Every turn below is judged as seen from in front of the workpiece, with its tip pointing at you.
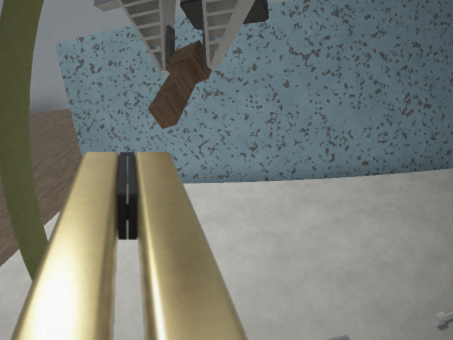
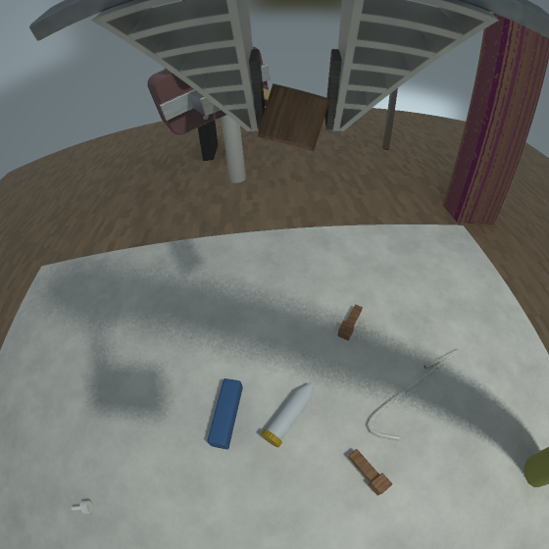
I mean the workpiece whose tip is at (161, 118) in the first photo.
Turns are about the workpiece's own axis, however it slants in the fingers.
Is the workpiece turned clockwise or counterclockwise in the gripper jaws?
Counterclockwise

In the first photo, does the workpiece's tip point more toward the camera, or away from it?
Toward

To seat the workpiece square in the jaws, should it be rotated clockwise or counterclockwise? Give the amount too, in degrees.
Clockwise, 16°
